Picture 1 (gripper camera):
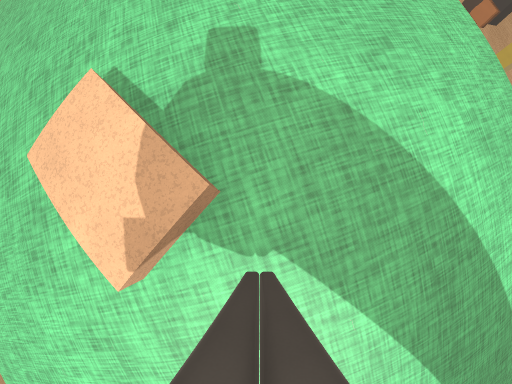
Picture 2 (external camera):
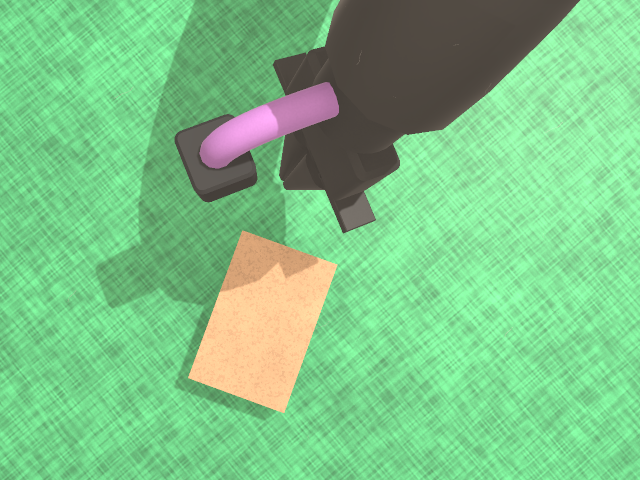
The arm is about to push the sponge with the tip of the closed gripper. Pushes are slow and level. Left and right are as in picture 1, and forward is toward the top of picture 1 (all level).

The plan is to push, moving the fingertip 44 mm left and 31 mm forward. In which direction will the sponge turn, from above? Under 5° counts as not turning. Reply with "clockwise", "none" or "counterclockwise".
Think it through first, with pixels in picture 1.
The push goes from [259, 280] to [160, 207].
In picture 1, it goes mostly left.
The center of mass is at [108, 171]. Projected to the push's height, it's at [100, 168].
The push's line passes through the center of mass.
Pushing left, through the center of mass, slides it with almost no turn.
Answer: none

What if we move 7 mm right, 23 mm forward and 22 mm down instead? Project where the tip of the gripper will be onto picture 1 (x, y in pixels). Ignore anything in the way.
[272, 225]

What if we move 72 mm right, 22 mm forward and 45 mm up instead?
[480, 226]

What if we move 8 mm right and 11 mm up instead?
[279, 287]

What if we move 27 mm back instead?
[259, 336]

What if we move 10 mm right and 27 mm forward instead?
[284, 217]

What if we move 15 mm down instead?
[259, 273]
